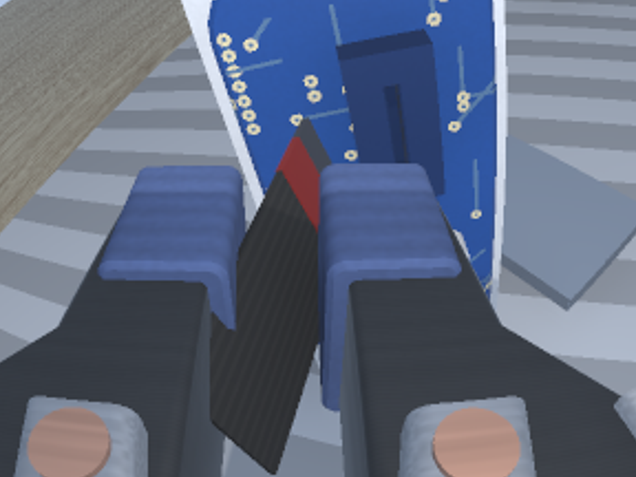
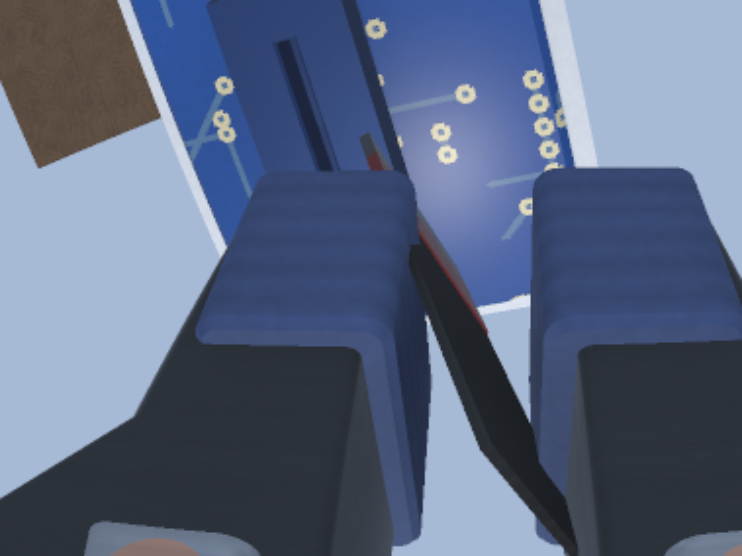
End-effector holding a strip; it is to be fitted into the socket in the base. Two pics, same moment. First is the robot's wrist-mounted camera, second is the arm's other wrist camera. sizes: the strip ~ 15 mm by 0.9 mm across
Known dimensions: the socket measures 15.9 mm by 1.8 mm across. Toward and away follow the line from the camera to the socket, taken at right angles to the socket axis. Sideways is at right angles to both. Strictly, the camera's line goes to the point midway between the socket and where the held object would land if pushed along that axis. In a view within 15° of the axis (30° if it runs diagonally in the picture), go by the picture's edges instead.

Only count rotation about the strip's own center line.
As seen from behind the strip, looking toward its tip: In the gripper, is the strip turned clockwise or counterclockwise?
counterclockwise
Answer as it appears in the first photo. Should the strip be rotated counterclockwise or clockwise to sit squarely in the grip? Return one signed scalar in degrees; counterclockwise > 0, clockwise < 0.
-26.2
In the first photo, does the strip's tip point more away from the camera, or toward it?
away
